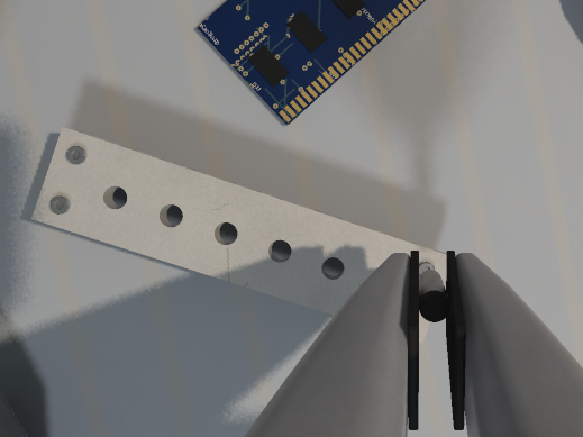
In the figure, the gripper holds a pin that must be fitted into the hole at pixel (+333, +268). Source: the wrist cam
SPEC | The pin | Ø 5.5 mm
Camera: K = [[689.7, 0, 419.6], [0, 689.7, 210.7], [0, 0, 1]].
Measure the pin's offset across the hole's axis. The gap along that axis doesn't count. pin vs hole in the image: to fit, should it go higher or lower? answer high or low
high
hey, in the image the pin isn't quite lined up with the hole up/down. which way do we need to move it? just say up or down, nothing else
up
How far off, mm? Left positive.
-23.8 mm
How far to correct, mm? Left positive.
23.8 mm
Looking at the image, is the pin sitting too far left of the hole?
No
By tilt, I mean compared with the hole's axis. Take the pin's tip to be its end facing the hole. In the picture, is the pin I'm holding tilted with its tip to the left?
No
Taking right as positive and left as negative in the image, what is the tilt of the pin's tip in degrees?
6°
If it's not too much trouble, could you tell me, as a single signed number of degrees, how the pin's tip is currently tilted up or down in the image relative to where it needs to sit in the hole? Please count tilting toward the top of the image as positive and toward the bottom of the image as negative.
-3°
